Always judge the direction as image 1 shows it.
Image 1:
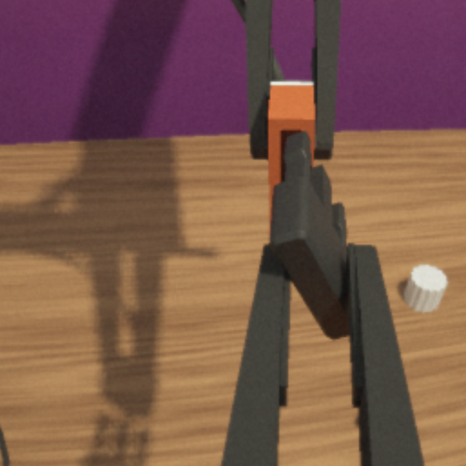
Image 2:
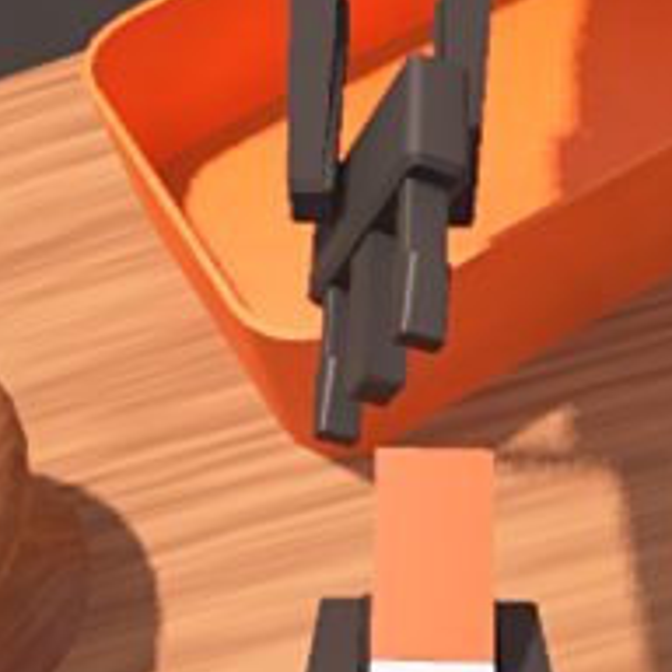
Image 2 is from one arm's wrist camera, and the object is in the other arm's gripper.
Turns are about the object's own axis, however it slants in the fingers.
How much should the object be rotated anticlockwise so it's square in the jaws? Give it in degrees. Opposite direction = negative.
-23
